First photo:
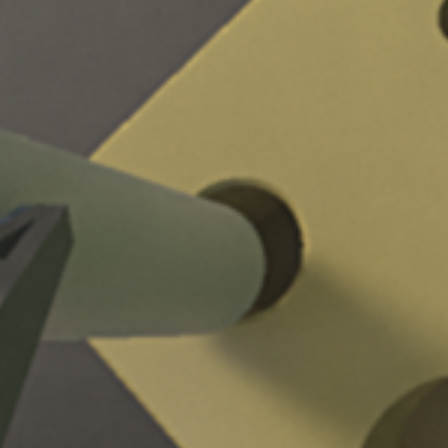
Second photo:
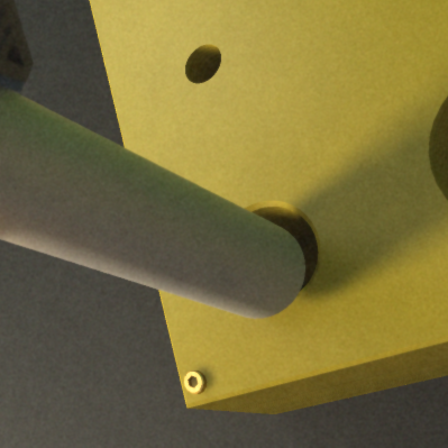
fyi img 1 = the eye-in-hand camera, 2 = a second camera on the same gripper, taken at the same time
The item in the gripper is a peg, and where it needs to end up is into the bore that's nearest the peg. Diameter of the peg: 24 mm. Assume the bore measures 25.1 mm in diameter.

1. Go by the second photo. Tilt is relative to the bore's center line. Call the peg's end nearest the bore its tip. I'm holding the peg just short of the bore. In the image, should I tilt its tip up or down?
Up

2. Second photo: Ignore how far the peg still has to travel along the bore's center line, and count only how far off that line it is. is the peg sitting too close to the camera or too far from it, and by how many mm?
too close to the camera, 3.1 mm

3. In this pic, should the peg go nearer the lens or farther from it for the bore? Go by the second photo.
Farther

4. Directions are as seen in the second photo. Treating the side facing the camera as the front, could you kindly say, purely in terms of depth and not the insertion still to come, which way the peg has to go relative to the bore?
Toward the back

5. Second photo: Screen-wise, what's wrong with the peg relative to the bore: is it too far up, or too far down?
It's too far down on the screen.

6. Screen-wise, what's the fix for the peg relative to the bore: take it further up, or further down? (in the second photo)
Take it further up on the screen.

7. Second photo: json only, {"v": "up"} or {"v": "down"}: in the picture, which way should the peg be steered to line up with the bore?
{"v": "up"}
